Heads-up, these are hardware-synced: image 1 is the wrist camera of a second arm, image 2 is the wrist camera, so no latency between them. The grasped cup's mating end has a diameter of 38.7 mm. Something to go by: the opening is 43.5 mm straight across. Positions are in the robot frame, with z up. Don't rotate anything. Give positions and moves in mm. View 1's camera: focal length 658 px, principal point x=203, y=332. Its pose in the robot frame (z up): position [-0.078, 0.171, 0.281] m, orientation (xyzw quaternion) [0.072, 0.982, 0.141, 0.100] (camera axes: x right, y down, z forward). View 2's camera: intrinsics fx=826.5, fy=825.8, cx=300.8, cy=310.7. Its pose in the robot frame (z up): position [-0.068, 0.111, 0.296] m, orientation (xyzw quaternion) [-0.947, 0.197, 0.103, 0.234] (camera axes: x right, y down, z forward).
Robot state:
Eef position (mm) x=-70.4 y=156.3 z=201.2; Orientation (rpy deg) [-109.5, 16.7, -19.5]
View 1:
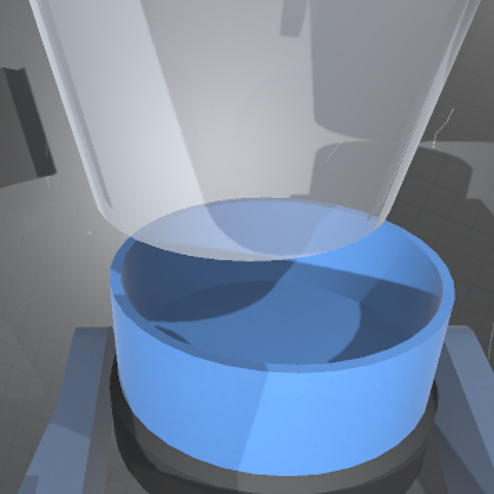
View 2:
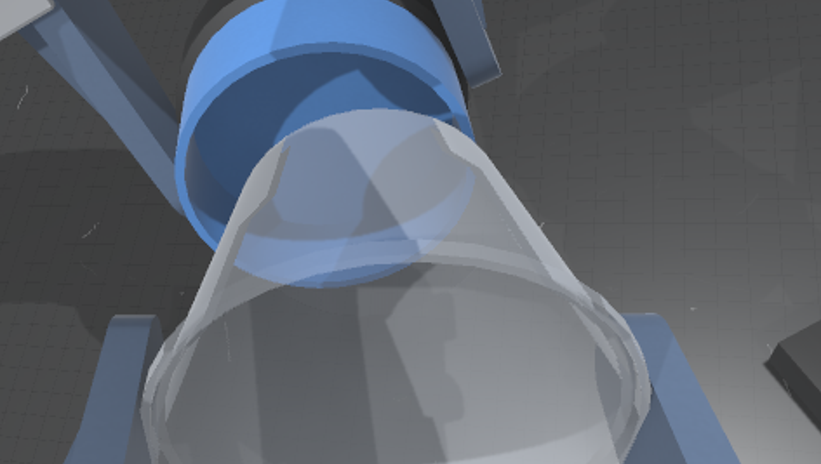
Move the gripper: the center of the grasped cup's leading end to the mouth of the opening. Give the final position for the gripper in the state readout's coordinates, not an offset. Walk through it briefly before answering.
Now at x=-70.4 y=156.3 z=201.2
Move by x=-3.2 y=11.5 z=-1.4
x: -70.4 - 3.2 = -73.6
y: 156.3 + 11.5 = 167.8
z: 201.2 - 1.4 = 199.8
So: x=-73.6 y=167.8 z=199.8
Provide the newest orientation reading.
[-109.5, 16.7, -19.5]
